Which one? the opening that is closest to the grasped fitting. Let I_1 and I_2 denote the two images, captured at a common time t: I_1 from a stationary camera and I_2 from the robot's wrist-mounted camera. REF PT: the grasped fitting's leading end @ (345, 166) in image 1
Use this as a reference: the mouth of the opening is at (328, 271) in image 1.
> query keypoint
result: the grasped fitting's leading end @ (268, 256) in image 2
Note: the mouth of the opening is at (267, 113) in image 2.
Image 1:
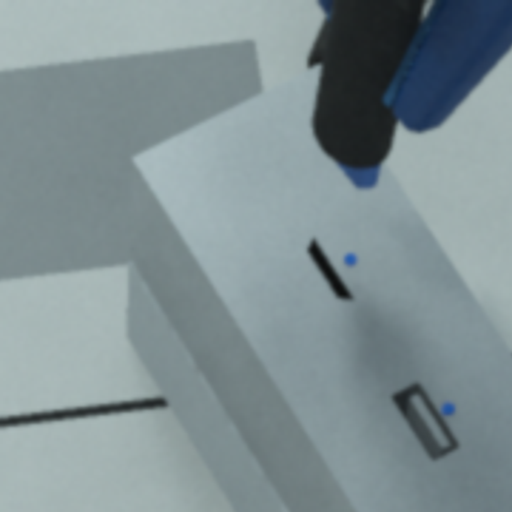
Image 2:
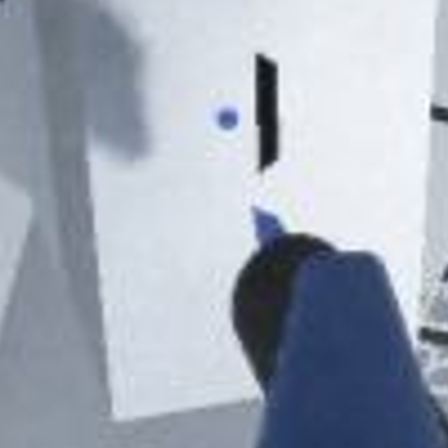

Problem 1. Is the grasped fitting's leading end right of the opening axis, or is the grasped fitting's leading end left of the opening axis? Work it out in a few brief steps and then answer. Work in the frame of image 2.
Tip at (268, 256), opening at (267, 113)
Gap along the axis ≈ 16.3 mm
Pushed straight in, it lands at (220, 176)
Its miss has a component of 49.1 px left
Scale that way ≈ 10.29 px/mm
Offset = 49.1 / 10.29 = 4.8 mm
Final answer: Left

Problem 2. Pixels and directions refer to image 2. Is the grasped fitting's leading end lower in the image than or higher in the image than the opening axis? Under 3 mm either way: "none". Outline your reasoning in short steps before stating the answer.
Tip at (268, 256), opening at (267, 113)
Gap along the axis ≈ 16.3 mm
Pushed straight in, it lands at (220, 176)
Its miss has a component of 56.2 px down in the image
Scale that way ≈ 9.81 px/mm
Offset = 56.2 / 9.81 = 5.7 mm
Final answer: Lower

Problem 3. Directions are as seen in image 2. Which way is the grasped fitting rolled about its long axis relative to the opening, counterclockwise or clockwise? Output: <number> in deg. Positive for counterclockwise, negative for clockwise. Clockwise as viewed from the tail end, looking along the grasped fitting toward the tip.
7

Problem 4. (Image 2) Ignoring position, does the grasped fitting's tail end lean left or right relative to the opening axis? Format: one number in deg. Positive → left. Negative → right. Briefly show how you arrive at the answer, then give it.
Tip at (268, 256)
10 mm back along its center line: (299, 312)
If it were straight, that would be at (302, 314)
The difference has a component of 3.5 px left
At about 11.9 px/mm, that's 3.5 / 11.9 = 0.3 mm
Its tail end leans asin(0.3 / 10) = 2° that way, so its tip points right
Final answer: 2
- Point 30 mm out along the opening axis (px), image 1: (344, 155)
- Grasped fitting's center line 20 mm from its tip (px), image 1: (362, 82)
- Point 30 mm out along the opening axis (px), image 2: (375, 265)
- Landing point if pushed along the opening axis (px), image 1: (336, 228)
